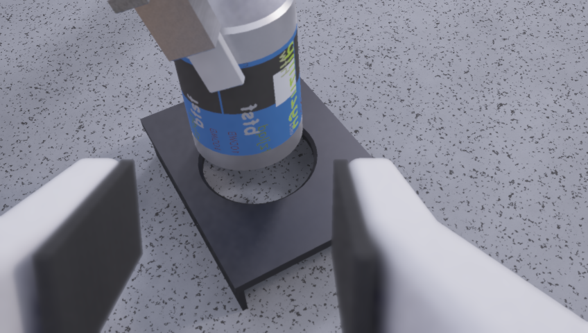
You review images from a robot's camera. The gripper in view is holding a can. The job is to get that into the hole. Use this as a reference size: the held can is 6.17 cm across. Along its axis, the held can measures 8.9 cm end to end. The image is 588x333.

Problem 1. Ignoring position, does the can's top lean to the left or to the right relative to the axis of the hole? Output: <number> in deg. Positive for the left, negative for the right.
0

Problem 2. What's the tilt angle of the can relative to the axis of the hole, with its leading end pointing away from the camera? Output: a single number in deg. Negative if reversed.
-2

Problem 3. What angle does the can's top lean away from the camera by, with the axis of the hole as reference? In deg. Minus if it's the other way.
2

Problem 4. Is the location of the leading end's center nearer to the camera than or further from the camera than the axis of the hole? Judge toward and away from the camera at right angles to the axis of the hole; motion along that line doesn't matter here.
Further

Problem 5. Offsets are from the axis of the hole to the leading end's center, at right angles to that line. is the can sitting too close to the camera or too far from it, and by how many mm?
too far from the camera, 9 mm
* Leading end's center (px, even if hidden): (248, 132)
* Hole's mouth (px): (257, 156)
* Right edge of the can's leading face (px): (298, 125)
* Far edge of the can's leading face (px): (243, 99)
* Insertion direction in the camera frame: [0.05, 0.65, 0.76]
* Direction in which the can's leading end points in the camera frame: [0.05, 0.67, 0.74]
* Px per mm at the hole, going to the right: 1.7
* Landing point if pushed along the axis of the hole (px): (250, 146)
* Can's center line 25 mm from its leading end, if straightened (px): (243, 99)
